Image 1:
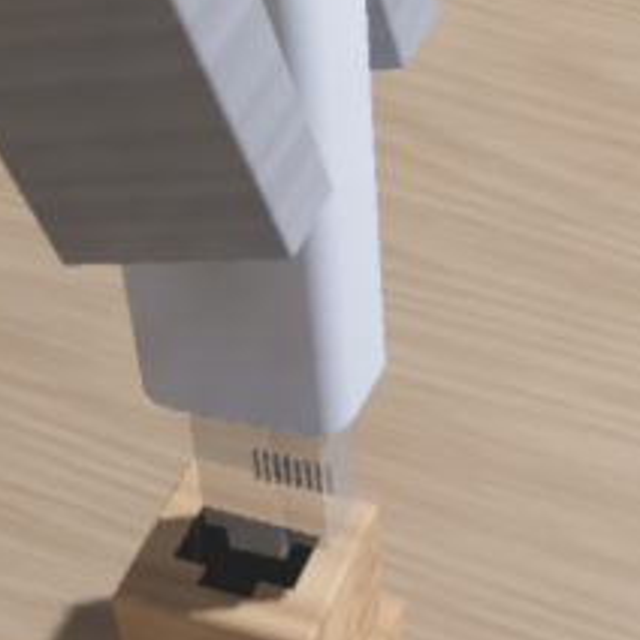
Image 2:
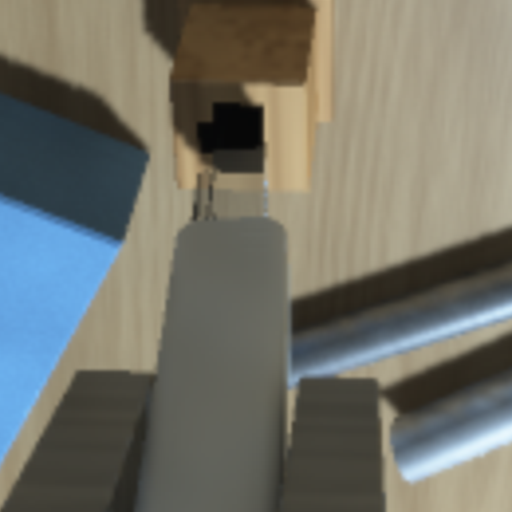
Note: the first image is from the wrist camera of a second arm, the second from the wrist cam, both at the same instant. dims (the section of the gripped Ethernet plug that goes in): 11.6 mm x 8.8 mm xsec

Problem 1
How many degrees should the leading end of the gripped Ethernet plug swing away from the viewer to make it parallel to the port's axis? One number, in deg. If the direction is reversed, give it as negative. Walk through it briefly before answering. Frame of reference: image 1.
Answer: Leading end at [280, 514]
20 mm back along its center line: [259, 328]
If it were straight, that would be at [265, 346]
The difference has a component of 19.8 px away from the viewer
At about 8.64 px/mm, that's 19.8 / 8.64 = 2.3 mm
Its rear end leans asin(2.3 / 20) = 7° that way, so its leading end points toward the viewer
So: 7

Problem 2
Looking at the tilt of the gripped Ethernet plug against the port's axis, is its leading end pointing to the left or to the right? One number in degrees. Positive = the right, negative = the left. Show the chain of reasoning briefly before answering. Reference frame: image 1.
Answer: Leading end at [280, 514]
20 mm back along its center line: [259, 328]
If it were straight, that would be at [265, 346]
The difference has a component of 4.2 px to the left
At about 12.56 px/mm, that's 4.2 / 12.56 = 0.3 mm
Its rear end leans asin(0.3 / 20) = 1° that way, so its leading end points to the right
So: 1

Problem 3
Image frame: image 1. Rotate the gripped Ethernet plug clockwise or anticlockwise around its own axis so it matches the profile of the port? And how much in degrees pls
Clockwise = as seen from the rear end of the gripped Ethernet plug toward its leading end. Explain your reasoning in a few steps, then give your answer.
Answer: Across its leading end, its midline runs from [220, 501] to [342, 527]
Matched to the port, that would run from [220, 501] to [341, 527]
So it's rolled about 0°
So: 0°

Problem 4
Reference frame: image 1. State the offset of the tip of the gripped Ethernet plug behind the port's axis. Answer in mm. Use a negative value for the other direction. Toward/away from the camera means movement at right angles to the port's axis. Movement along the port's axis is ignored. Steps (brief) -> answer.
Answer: Image 1: leading end at [280, 514], port at [247, 547]
Image 2: leading end at [241, 185], port at [239, 138]
Let g be the gap along the axis, d the offset away from image 1's camera, and s the offset to the right in image 1
s ≈ 3.3 mm
In image 1 it looks 2.6 mm out along the axis: 0.66 g + 0.76 d - 0.01 s = 2.6
In image 2 it looks 5.5 mm out along the axis: 0.69 g - 0.45 d + 0.57 s = 5.5
Solving: g = 4.8 mm, d = -0.7 mm
So: -0.7
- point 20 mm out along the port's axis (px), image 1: [228, 387]
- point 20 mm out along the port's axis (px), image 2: [212, 264]
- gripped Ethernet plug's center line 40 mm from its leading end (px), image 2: [216, 485]
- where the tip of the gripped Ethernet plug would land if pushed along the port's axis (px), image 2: [246, 157]
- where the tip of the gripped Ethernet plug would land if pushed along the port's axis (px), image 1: [284, 549]

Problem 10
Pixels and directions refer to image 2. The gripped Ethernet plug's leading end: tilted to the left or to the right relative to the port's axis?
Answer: left

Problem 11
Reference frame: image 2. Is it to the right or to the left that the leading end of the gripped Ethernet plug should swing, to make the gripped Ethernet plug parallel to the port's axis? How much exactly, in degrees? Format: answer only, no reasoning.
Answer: right, 5°

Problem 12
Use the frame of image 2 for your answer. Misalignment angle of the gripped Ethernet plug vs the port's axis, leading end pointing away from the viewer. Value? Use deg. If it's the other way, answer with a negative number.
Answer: 5
